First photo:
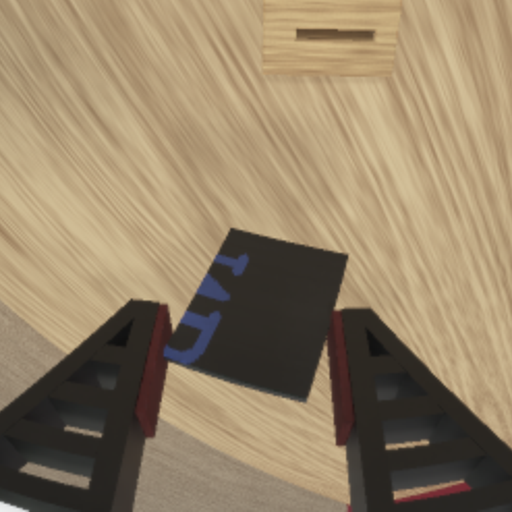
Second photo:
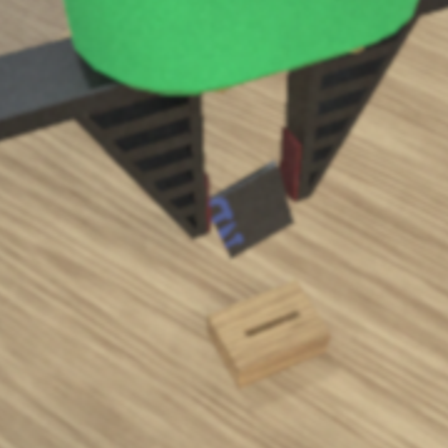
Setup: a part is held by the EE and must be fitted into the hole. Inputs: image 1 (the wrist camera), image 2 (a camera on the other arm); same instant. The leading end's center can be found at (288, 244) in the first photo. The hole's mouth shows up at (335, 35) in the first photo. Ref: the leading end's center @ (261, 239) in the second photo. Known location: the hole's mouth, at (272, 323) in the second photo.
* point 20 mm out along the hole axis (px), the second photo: (275, 296)
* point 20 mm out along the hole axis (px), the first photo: (343, 64)

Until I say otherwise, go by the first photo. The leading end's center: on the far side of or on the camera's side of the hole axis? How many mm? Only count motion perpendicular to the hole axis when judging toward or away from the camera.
far side, 8.3 mm

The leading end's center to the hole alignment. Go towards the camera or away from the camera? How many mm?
towards, 8.3 mm

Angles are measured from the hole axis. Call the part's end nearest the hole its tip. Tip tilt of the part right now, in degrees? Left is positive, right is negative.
-17°
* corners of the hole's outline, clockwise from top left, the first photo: (296, 29), (375, 31), (374, 41), (296, 39)
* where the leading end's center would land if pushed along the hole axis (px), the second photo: (250, 358)
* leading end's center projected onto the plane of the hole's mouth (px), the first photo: (283, 66)
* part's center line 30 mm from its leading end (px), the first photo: (236, 371)
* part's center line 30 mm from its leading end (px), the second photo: (241, 186)
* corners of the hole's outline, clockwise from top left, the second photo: (244, 330), (296, 309), (300, 315), (247, 336)
